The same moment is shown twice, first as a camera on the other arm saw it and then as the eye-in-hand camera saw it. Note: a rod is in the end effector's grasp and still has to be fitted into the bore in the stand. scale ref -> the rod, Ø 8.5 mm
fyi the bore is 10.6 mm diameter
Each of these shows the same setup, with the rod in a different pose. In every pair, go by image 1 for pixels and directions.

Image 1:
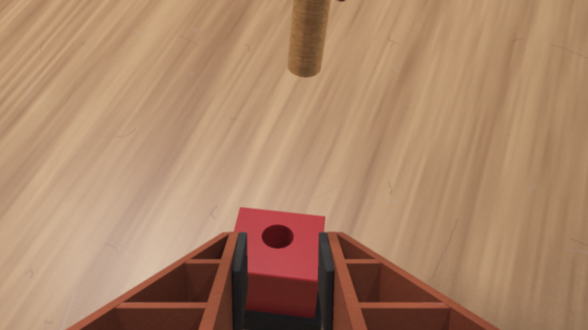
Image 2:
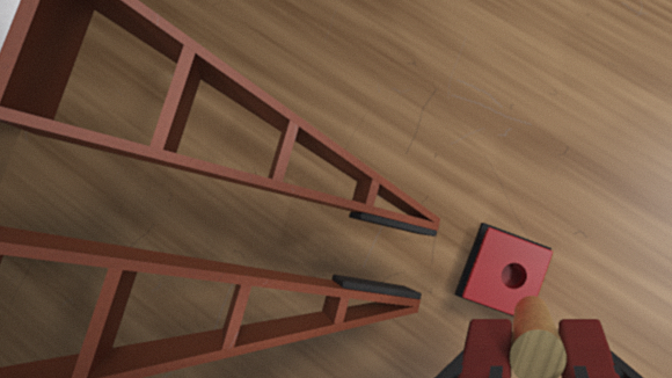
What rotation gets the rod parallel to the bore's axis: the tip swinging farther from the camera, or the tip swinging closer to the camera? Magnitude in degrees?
6° closer
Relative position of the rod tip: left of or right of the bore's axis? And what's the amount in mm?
5.7 mm right
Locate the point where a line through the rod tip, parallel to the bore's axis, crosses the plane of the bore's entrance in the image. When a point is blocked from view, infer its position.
x=295, y=240
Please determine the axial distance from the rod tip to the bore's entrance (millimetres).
65.2

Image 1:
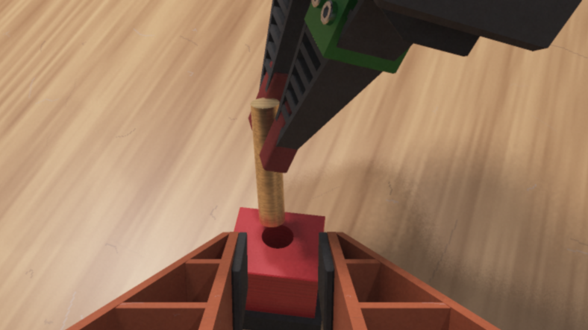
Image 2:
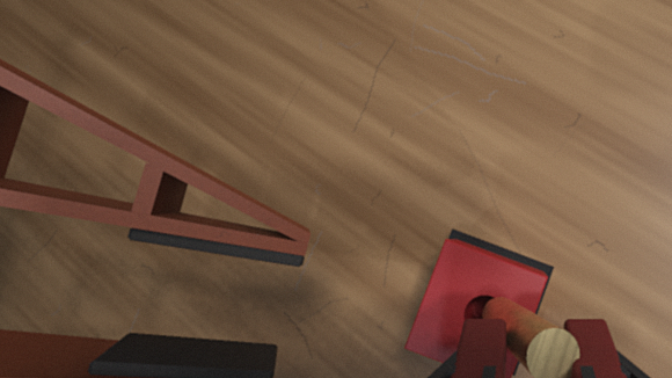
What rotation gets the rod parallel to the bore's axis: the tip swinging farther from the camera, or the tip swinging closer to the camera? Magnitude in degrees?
14° farther
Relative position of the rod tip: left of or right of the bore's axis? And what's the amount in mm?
1.9 mm left
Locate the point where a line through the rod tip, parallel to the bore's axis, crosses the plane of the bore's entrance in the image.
x=272, y=227
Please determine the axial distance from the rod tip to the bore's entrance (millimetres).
3.8

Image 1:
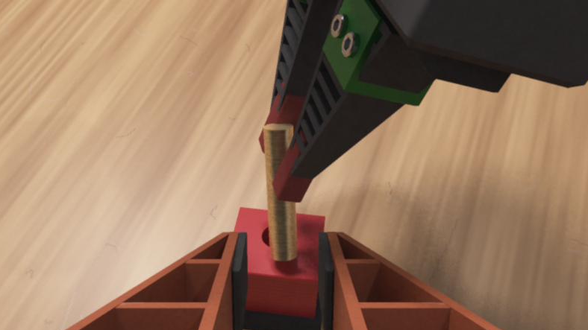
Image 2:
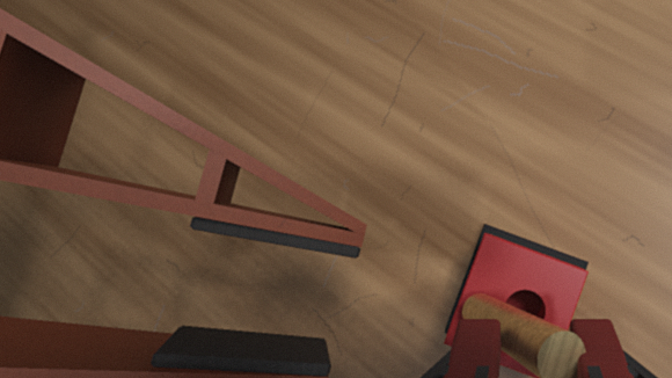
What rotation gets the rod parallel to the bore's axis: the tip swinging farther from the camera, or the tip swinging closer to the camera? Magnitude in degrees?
23° farther
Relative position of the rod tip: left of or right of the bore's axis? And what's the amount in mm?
2.1 mm right
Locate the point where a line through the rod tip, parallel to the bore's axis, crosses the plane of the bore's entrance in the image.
x=283, y=262
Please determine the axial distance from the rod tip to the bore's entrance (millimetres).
3.7

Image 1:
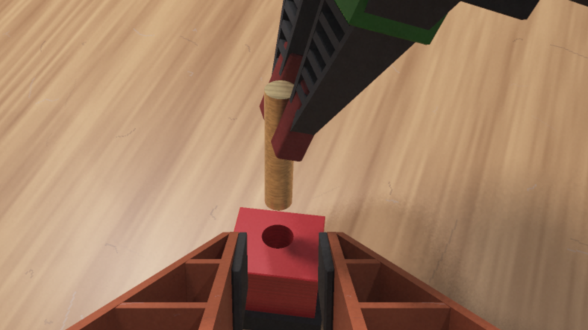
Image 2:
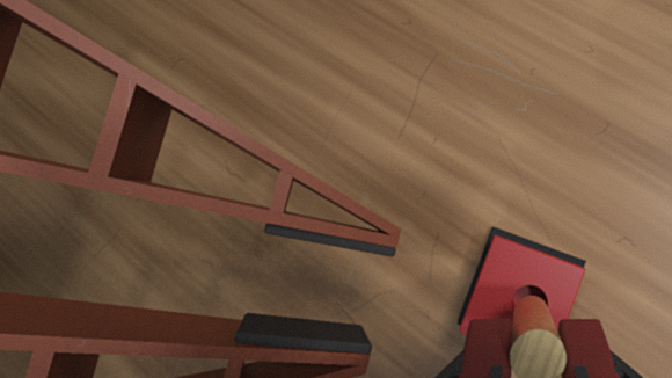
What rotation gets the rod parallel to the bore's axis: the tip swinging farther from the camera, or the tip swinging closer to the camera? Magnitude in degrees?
0°
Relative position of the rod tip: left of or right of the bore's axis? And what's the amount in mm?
0.0 mm
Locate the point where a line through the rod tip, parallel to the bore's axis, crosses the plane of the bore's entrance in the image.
x=277, y=236
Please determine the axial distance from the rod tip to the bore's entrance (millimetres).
16.5

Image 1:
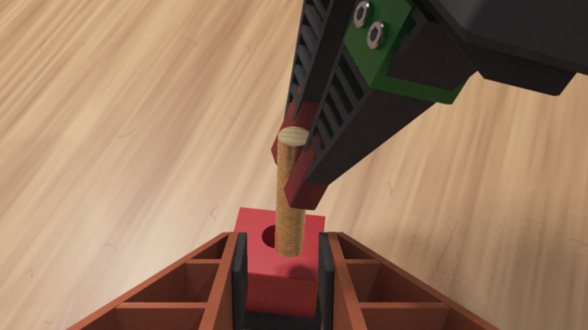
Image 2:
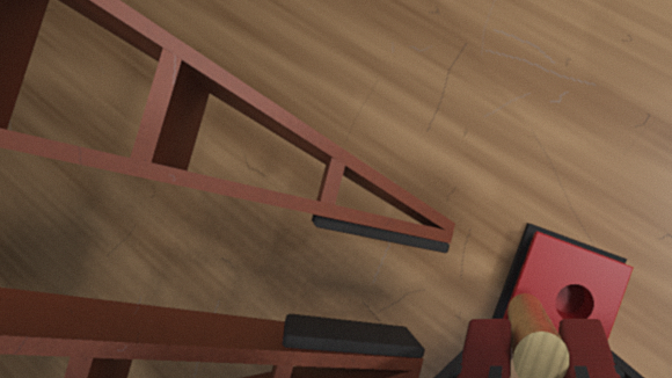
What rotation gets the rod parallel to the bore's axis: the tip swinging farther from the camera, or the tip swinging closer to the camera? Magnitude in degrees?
3° farther
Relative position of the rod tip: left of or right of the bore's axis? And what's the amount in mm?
3.6 mm right
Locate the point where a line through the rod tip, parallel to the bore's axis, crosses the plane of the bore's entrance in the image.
x=288, y=268
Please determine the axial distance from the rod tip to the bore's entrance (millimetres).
10.0

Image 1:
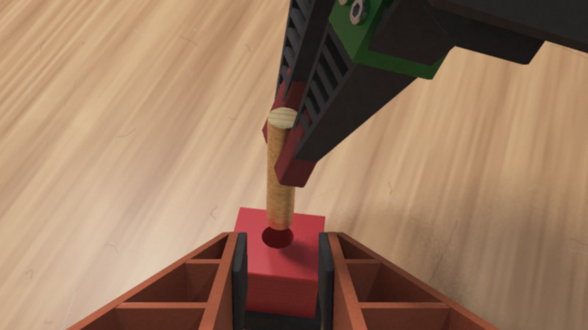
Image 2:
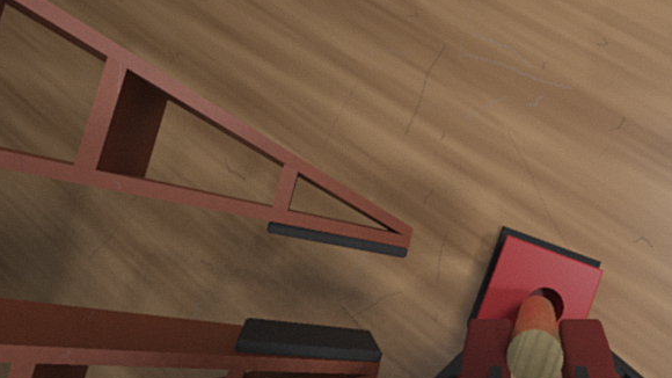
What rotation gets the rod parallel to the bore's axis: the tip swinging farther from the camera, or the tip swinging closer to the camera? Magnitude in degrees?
2° closer
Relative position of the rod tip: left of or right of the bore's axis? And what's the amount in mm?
0.6 mm right
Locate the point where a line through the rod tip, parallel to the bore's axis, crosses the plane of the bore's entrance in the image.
x=279, y=242
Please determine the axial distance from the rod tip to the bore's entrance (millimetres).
10.7
